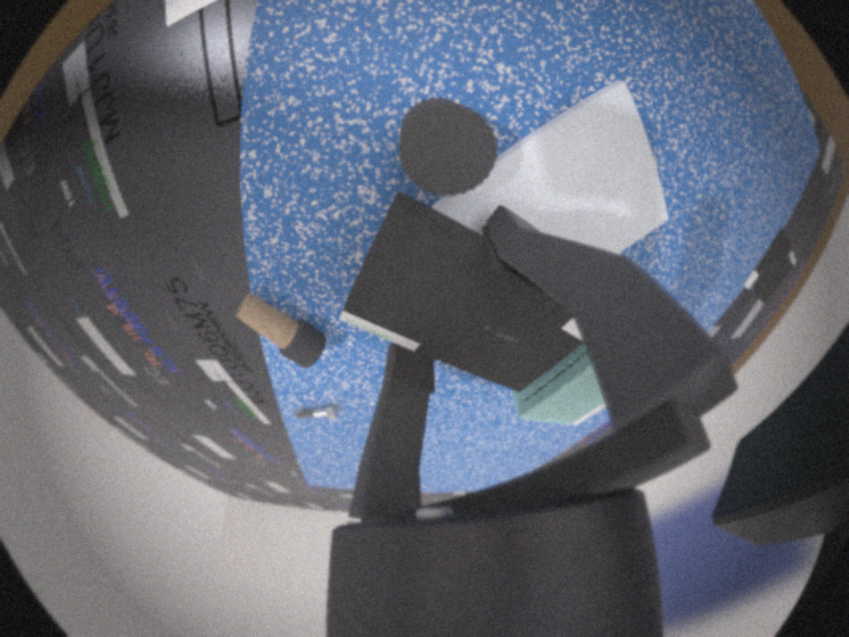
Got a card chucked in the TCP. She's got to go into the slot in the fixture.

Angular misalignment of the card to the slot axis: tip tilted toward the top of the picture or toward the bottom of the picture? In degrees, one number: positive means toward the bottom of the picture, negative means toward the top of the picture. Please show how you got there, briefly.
Tip at (561,360)
50 mm back along its center line: (460,310)
If it were straight, that would be at (462,327)
The difference has a component of 16.0 px toward the top of the picture
At about 3.03 px/mm, that's 16.0 / 3.03 = 5.3 mm
Its tail end leans asin(5.3 / 50) = 6° that way, so its tip points toward the bottom of the picture
Answer: 6
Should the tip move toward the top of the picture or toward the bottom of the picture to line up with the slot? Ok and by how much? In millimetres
Down, 3.6 mm
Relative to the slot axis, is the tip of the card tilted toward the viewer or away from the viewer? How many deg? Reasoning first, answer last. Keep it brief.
If it were straight, the card would be seen about 41° from end-on
It's seen about 48° from end-on
Its tail end leans 48 - 41 = 7° away from the viewer, so its tip points toward the viewer
Answer: Toward, 7 degrees
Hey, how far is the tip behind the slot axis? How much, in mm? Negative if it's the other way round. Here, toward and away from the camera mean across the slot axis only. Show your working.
Tip at (561,360), slot at (563,369)
Gap along the axis ≈ 8.4 mm
Pushed straight in, it lands at (573,363)
Its miss has a component of 6.9 px toward the viewer
Scale that way ≈ 1.7 px/mm
Offset = 6.9 / 1.7 = 4.1 mm
Answer: -4.1
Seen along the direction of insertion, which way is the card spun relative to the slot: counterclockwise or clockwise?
It's spun clockwise.
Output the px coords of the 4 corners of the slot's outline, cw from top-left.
(525,397), (606,331), (608,333), (525,400)
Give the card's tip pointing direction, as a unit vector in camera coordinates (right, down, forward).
[0.88, 0.40, 0.26]
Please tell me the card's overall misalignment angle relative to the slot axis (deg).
9 degrees
